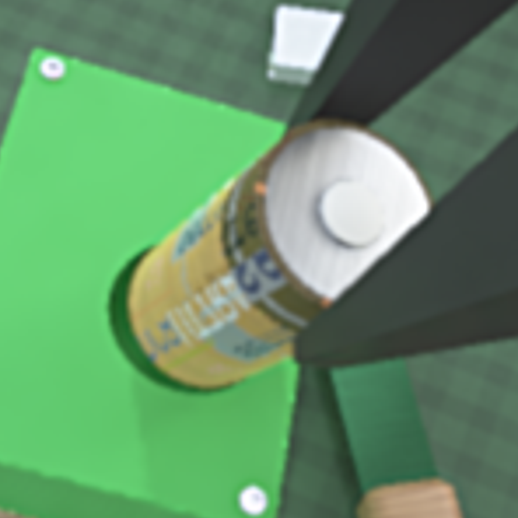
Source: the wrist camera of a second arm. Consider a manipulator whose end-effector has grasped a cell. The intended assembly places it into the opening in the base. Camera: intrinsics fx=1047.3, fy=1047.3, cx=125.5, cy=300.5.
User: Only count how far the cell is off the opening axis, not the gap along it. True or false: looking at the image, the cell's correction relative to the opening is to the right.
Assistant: False
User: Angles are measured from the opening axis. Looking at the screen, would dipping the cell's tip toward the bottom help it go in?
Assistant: Yes
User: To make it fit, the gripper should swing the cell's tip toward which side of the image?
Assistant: Right
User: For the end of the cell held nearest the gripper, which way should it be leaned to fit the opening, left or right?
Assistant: left
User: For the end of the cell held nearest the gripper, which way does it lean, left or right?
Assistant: right
